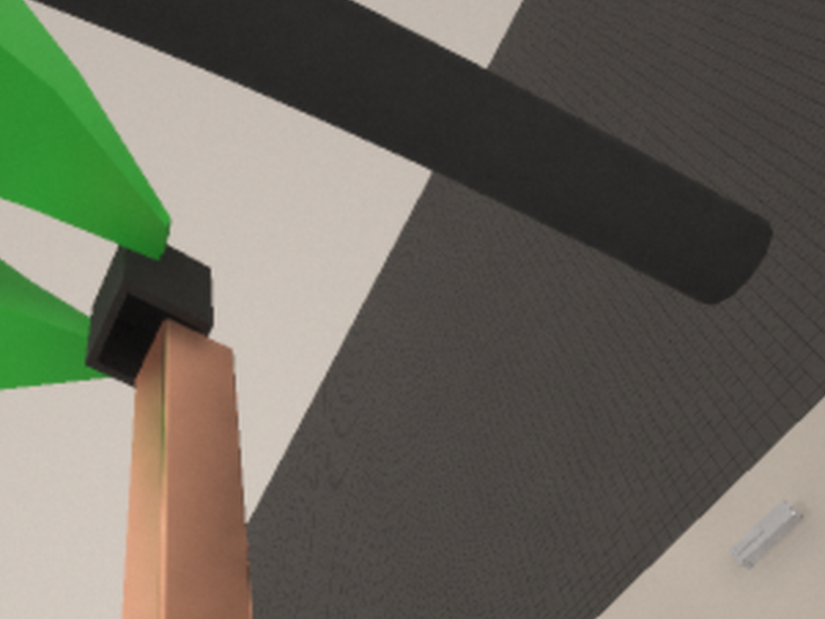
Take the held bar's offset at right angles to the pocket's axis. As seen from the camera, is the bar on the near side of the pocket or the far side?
far
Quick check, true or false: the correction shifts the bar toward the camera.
True
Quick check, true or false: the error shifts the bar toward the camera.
False
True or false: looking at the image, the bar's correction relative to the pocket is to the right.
False
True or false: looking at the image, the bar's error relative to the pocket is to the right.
True
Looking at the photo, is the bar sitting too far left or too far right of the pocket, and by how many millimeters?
Too far right, 7 mm
